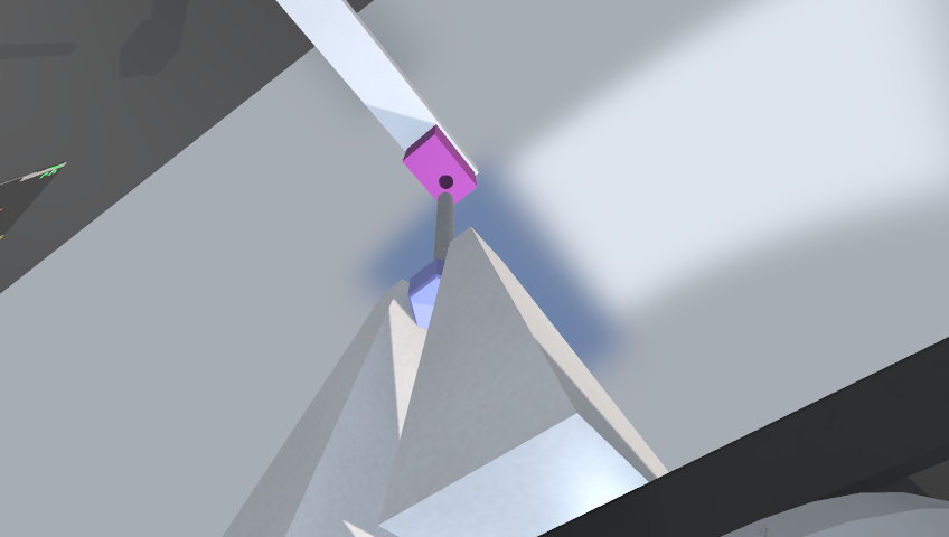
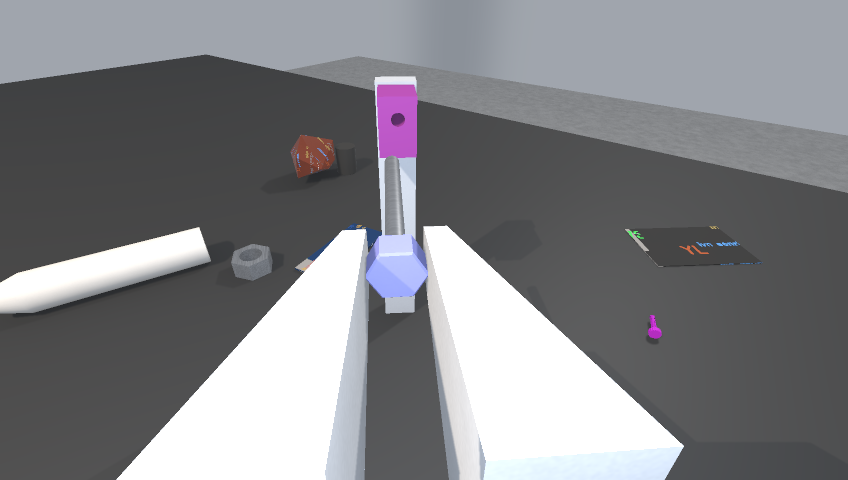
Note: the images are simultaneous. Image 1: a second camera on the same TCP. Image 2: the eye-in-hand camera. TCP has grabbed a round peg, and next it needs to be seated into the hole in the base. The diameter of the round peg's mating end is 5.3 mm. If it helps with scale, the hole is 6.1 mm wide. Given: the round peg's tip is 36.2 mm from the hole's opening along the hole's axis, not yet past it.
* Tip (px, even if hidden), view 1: (445, 199)
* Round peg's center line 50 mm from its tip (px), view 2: (395, 238)
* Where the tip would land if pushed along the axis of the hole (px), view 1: (446, 169)
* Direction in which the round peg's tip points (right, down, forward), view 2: [-0.07, -0.57, 0.82]
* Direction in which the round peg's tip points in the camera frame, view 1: [-0.03, -0.48, 0.88]
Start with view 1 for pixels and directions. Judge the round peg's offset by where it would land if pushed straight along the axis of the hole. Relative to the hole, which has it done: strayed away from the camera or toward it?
toward
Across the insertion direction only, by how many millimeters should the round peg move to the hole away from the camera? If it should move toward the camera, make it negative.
+5 mm
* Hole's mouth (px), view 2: (397, 119)
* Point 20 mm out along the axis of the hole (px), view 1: (445, 198)
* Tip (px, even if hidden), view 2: (391, 161)
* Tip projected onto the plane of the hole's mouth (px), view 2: (390, 129)
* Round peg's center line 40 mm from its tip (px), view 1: (444, 251)
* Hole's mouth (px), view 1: (446, 181)
